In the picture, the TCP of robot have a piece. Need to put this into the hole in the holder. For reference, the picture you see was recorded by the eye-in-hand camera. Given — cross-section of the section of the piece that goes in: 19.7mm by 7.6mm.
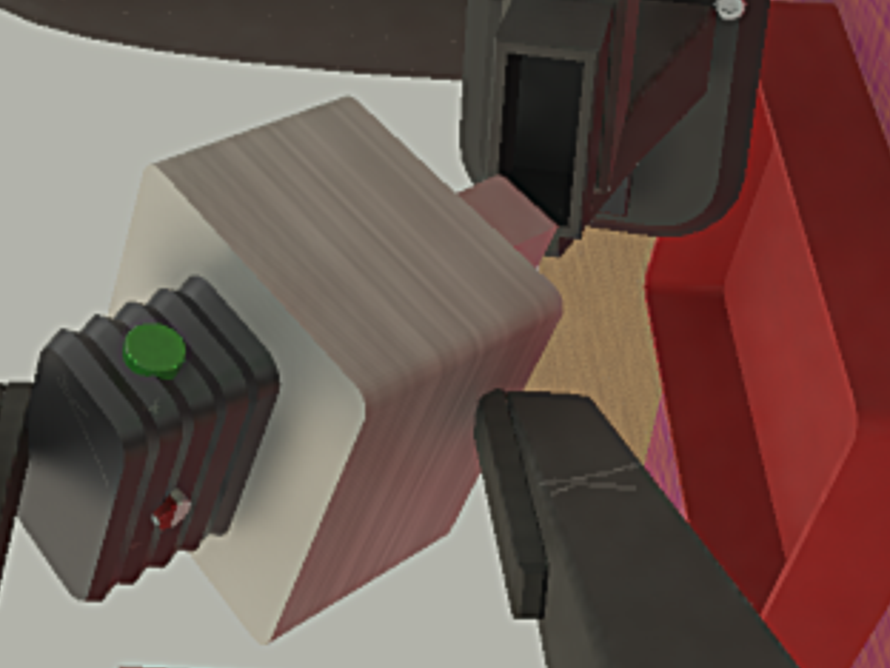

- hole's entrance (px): [538, 141]
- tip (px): [498, 269]
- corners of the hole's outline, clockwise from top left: [506, 52], [584, 61], [568, 227], [494, 216]
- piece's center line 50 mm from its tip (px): [74, 472]
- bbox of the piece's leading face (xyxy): [445, 177, 557, 357]
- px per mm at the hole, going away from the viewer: 8.0
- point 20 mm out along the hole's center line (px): [510, 220]
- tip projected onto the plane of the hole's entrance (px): [537, 156]
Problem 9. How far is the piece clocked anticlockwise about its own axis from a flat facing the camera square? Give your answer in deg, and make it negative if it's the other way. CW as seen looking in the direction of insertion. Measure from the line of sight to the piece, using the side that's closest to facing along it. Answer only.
+28
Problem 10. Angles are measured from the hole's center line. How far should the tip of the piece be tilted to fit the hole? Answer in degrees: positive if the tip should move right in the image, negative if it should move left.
-31°
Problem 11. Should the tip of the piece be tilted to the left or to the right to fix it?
The tip should be tilted to the left.
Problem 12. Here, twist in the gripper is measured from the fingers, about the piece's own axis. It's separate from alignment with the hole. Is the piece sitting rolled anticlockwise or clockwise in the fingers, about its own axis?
clockwise
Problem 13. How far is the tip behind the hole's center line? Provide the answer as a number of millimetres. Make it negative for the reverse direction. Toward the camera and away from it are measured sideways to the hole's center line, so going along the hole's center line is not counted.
+1.8
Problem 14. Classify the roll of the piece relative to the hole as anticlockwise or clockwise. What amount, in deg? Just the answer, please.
clockwise, 20°
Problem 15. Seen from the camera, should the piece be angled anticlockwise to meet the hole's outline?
Yes
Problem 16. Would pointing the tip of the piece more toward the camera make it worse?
Yes
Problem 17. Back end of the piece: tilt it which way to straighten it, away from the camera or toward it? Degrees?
Toward the camera, 8°
